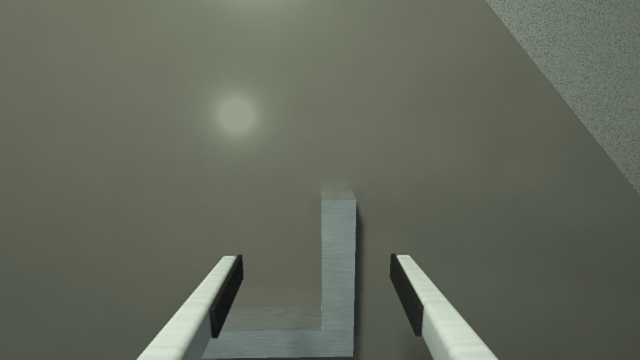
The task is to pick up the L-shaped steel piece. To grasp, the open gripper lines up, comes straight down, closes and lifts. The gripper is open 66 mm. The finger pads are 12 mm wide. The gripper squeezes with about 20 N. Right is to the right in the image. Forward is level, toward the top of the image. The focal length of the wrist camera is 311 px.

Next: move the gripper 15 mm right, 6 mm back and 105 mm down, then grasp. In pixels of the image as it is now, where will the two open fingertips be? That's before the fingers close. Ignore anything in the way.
[293, 206] and [377, 206]

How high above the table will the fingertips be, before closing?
8 mm

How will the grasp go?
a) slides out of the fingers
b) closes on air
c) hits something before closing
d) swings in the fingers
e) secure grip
d

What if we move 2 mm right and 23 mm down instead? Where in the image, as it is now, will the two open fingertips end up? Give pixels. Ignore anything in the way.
[257, 244] and [384, 243]

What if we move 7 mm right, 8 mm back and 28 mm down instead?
[268, 254] and [389, 253]

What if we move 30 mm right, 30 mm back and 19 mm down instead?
[311, 300] and [435, 299]

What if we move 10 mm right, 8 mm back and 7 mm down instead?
[268, 274] and [406, 273]

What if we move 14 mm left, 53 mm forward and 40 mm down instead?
[229, 139] and [352, 139]

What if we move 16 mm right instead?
[278, 266] and [425, 265]

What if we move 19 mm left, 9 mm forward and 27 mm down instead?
[218, 225] and [343, 224]

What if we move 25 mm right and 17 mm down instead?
[301, 248] and [432, 248]
